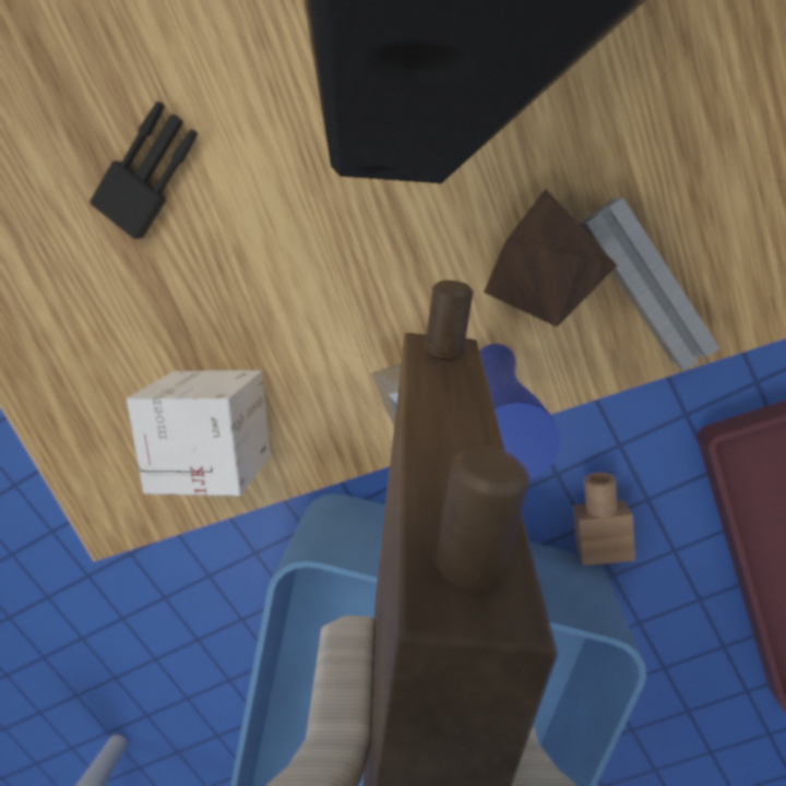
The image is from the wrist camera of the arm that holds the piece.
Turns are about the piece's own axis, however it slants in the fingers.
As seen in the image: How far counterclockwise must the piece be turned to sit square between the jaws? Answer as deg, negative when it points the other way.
1
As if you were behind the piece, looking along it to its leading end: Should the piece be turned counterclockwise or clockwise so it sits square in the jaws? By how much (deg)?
clockwise, 1 deg
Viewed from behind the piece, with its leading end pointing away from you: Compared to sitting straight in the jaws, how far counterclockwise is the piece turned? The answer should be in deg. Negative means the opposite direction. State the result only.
1
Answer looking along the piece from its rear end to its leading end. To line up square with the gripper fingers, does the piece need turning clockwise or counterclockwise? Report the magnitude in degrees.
clockwise, 1 deg
